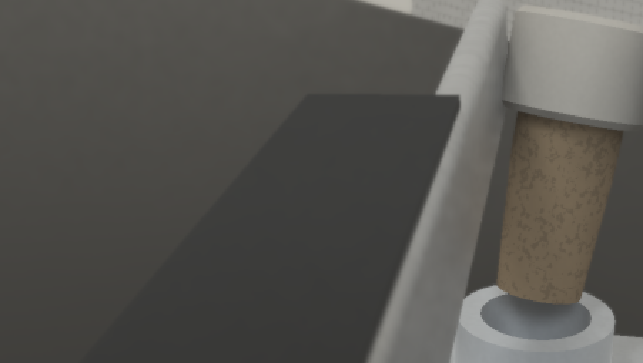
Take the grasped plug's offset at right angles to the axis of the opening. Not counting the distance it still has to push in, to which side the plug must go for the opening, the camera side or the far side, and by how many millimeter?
To the camera side, 2.5 mm.
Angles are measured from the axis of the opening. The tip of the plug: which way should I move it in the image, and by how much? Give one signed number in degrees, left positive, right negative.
-6°
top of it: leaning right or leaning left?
right
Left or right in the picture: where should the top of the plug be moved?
Left
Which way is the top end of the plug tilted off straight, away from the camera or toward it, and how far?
Away from the camera, 10 degrees
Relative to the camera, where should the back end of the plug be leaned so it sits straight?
Toward the camera
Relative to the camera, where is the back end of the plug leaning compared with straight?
Away from the camera
